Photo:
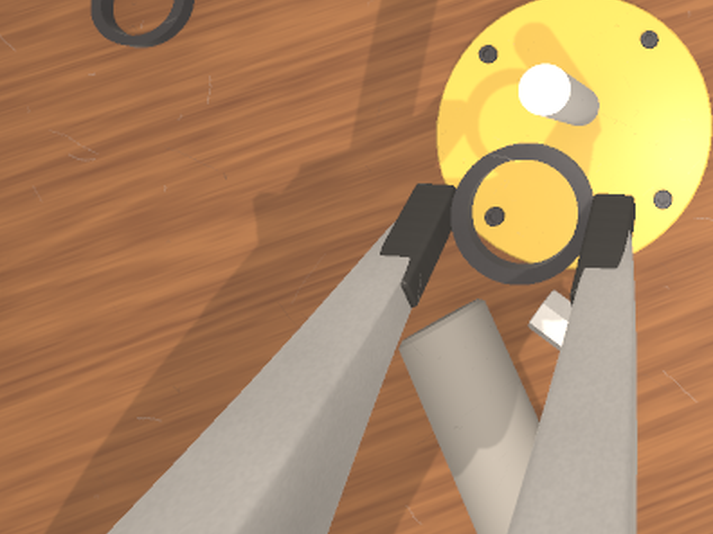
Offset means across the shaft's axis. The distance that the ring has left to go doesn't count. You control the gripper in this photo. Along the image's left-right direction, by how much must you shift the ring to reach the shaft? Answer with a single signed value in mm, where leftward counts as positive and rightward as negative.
-1 mm
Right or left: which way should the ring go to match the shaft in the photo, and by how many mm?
Right, 1 mm
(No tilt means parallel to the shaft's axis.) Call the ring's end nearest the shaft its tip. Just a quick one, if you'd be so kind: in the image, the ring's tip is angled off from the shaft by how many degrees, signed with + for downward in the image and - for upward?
-6.5°
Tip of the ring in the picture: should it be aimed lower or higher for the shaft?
lower
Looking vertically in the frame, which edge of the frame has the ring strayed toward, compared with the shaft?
The bottom edge
